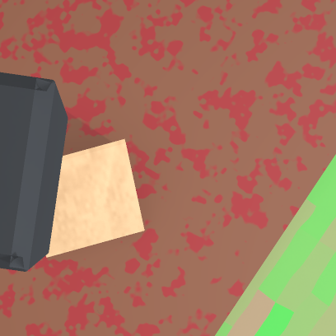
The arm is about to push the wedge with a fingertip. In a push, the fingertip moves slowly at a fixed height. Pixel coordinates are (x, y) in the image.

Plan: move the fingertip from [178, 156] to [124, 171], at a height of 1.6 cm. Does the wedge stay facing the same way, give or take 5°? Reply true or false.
true
